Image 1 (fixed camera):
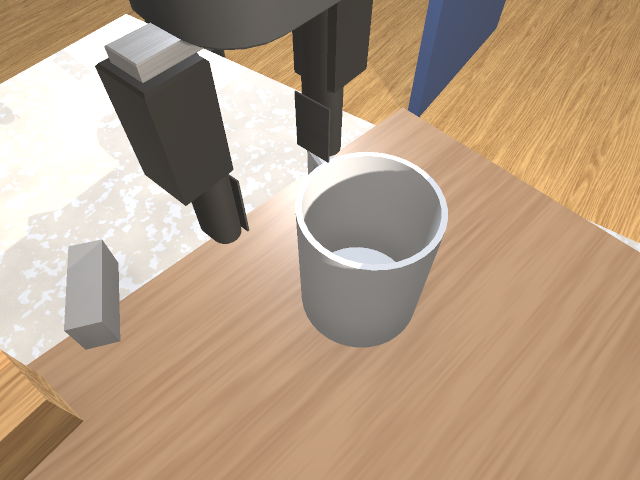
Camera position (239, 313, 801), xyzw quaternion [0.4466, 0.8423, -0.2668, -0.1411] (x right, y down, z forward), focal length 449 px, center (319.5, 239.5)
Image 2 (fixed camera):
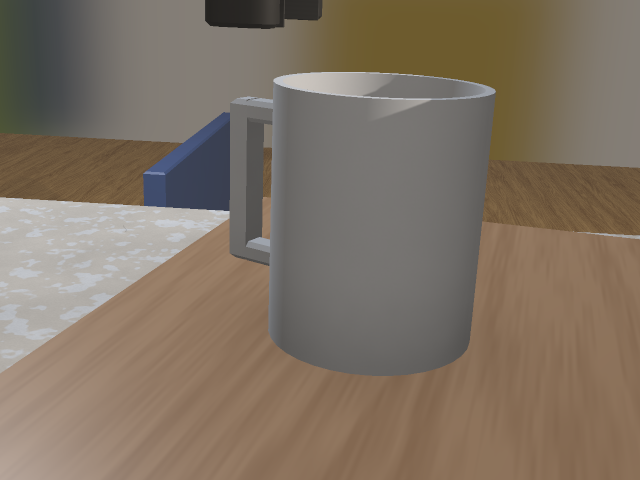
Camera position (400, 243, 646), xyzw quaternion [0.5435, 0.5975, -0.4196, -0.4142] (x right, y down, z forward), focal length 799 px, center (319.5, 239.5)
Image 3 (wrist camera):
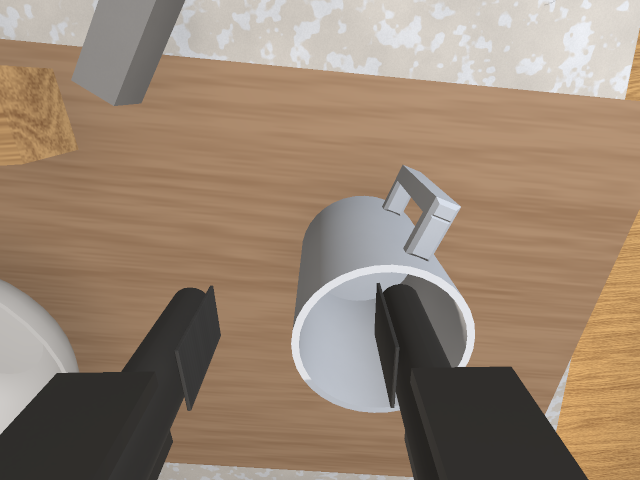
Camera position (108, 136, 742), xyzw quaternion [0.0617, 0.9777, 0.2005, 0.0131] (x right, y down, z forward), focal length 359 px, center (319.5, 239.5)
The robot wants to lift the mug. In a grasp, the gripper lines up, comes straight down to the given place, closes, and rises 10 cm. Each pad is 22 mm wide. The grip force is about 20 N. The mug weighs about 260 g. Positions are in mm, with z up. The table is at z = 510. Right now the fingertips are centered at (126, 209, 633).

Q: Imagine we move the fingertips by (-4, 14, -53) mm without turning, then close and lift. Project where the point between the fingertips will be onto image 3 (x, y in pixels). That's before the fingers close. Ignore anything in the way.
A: (314, 273)

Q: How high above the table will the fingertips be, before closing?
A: 70 mm

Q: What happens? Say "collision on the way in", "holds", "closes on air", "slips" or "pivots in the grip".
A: holds

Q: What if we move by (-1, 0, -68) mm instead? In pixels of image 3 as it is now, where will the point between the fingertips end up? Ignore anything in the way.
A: (305, 236)

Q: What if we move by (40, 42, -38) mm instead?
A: (235, 344)

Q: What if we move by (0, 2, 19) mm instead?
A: (293, 351)

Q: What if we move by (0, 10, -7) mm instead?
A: (301, 321)

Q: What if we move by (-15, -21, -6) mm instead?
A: (329, 245)

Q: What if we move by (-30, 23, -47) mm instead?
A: (369, 288)

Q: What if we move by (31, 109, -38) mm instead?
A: (276, 434)
